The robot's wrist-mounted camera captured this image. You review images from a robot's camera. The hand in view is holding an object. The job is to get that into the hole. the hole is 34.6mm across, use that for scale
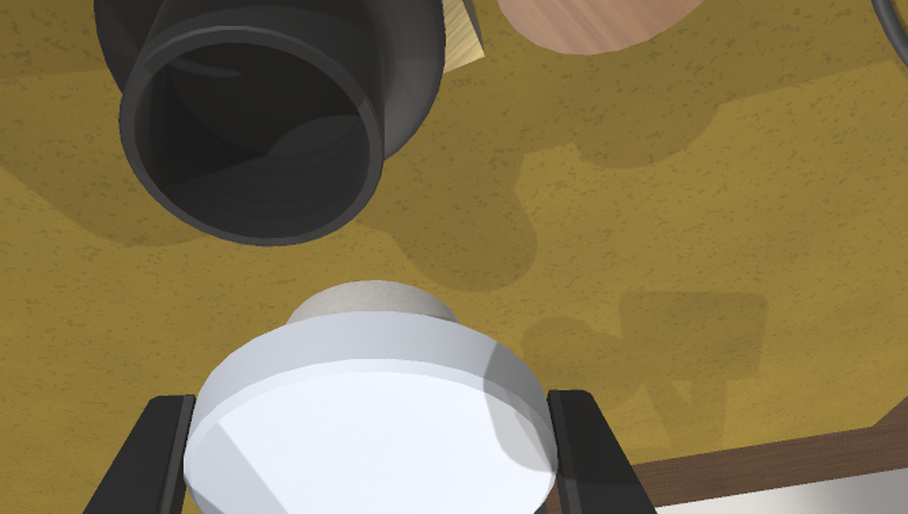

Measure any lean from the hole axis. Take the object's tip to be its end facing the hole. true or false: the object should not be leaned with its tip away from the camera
true
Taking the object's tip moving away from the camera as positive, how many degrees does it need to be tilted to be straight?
-3°
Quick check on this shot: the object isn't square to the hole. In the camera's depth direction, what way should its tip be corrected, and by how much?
Toward the camera, 3°
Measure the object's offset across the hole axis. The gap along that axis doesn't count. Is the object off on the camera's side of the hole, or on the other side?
the other side
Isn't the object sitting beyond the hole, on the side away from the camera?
Yes
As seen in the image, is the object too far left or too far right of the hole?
Too far right
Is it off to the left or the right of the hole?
right
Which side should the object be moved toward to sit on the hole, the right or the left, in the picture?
left
